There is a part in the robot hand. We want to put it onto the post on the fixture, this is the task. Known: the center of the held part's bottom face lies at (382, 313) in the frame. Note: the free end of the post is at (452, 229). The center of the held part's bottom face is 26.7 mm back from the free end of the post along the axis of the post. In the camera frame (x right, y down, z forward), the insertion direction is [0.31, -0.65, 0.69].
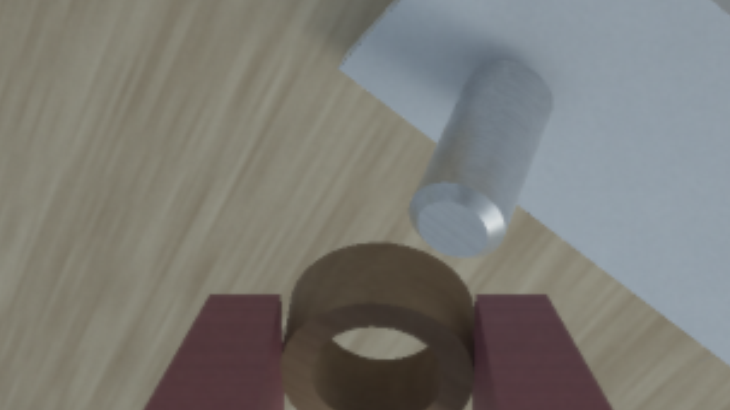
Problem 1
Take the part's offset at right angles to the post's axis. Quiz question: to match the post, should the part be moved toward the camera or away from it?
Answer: Away from it

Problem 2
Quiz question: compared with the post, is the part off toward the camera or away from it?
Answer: Toward it

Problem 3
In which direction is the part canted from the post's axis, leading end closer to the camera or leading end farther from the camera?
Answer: Farther

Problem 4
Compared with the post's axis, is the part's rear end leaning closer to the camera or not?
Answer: Yes

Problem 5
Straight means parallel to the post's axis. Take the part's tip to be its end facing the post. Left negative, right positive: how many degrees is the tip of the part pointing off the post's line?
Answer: -13°

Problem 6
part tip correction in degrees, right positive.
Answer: 13

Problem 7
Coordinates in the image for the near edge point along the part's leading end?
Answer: (407, 244)

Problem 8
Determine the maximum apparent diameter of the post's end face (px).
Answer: 74

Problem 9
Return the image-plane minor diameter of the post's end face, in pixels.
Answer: 52

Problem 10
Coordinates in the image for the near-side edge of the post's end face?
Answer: (463, 205)

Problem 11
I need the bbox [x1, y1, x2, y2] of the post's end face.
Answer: [417, 201, 488, 257]

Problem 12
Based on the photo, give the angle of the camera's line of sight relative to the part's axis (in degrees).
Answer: 41

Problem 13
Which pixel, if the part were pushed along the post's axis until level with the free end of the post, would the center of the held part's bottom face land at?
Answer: (453, 154)
